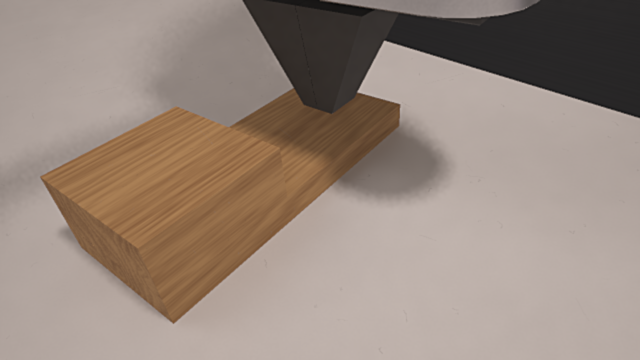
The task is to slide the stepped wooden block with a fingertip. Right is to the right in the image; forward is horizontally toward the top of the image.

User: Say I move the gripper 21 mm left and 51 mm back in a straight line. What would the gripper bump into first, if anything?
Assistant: The stepped wooden block
